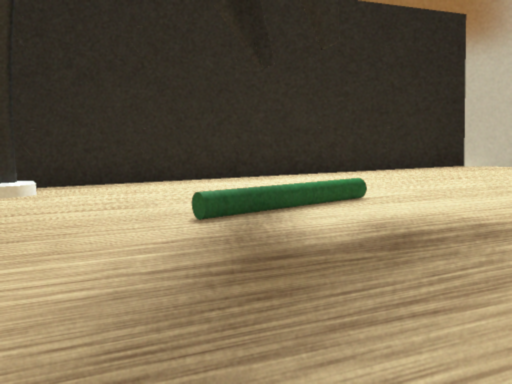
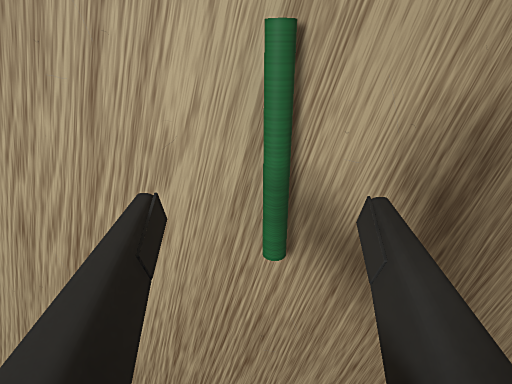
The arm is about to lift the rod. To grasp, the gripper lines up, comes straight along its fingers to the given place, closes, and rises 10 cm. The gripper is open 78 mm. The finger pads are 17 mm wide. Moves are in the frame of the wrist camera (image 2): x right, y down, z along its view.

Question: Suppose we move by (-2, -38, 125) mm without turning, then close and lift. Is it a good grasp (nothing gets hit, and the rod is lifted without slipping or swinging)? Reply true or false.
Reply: true
